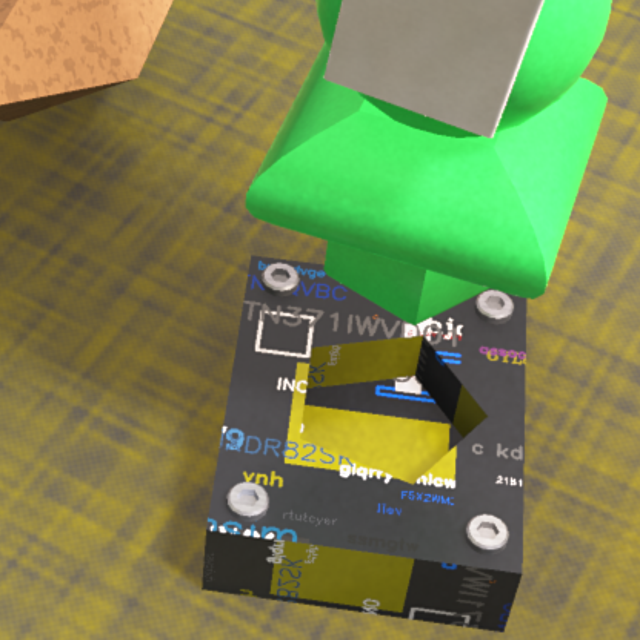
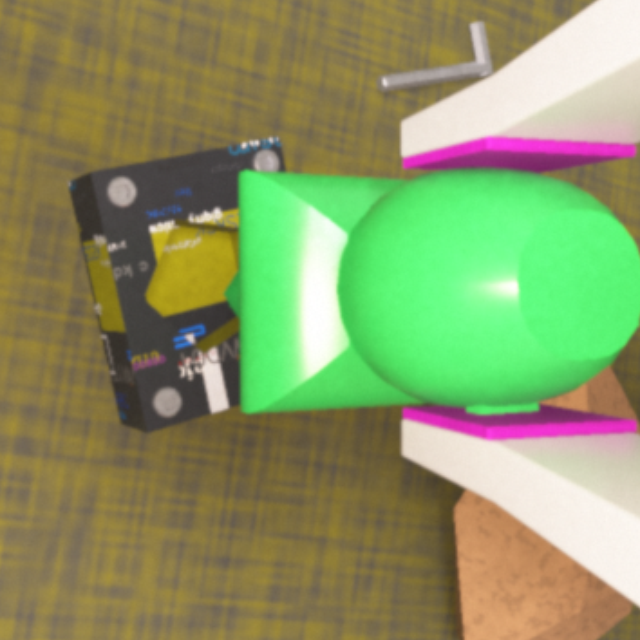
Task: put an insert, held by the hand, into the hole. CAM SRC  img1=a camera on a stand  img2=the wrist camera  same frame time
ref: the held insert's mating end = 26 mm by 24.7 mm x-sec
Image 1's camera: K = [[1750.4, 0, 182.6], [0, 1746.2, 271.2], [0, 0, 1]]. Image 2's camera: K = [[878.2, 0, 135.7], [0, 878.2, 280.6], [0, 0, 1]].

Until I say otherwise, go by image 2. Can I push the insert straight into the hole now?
No. Roll the insert 13° counterclockwise, as seen from its back end. Shift the insert 3.1 mm up in the image. Then guide it straight in.
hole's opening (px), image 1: (386, 402)
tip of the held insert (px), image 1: (411, 260)
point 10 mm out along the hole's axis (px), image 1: (394, 362)
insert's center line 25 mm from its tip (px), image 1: (434, 135)
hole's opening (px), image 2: (209, 282)
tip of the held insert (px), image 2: (284, 293)
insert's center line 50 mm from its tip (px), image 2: (475, 287)
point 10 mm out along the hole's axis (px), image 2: (230, 280)
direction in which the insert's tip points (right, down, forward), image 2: [-0.37, 0.03, 0.93]
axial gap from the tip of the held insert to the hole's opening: 29.9 mm
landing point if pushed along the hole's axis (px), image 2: (213, 295)
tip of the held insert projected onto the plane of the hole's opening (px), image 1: (387, 387)
